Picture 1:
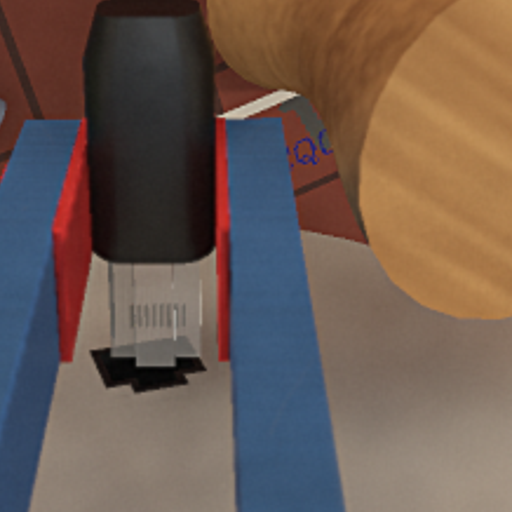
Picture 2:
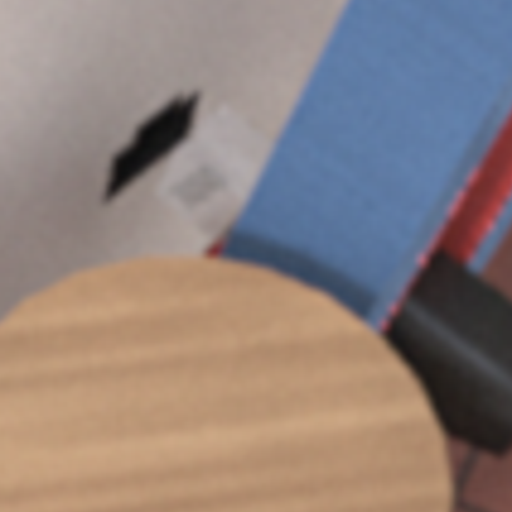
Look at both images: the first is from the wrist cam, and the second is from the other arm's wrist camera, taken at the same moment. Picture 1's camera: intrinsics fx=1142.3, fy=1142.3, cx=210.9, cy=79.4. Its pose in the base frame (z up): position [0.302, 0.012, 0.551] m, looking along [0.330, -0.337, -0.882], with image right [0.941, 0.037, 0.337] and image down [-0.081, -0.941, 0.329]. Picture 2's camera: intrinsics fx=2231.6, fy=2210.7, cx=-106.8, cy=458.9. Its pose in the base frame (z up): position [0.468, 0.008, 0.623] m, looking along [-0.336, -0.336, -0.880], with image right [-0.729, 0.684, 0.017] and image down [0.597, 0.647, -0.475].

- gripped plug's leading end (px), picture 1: (157, 343)
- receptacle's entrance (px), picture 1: (147, 360)
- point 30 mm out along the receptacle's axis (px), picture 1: (151, 162)
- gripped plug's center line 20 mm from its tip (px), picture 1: (153, 209)
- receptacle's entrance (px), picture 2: (151, 146)
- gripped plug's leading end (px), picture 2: (193, 152)
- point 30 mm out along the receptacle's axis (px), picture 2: (354, 313)
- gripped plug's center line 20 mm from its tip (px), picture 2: (336, 260)
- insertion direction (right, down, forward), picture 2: [-0.68, -0.65, 0.34]
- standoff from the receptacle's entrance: 5.5 mm
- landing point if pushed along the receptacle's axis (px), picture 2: (157, 122)
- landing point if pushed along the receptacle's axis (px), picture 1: (156, 379)
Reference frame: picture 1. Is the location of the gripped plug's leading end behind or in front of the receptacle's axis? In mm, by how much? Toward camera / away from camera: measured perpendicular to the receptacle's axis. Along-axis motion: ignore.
4.3 mm in front
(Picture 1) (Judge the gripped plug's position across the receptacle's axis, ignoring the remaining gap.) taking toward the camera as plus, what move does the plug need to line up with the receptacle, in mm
-4.3 mm
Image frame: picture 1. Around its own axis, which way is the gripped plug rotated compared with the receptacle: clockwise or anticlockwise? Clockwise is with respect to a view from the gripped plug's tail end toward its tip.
clockwise
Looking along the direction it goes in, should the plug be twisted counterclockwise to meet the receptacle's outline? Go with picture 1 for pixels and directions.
Yes.
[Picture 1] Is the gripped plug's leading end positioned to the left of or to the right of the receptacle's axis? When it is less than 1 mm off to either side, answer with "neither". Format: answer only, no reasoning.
right
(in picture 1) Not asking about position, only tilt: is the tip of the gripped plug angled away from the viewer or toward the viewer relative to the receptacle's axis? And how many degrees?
0 degrees
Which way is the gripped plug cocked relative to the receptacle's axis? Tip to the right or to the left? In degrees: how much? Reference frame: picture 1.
3 degrees right
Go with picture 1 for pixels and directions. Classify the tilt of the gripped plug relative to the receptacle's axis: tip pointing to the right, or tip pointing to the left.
right
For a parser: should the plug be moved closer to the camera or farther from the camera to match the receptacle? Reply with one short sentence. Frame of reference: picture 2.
It should be moved farther from the camera.
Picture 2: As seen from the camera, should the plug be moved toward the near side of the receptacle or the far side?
far
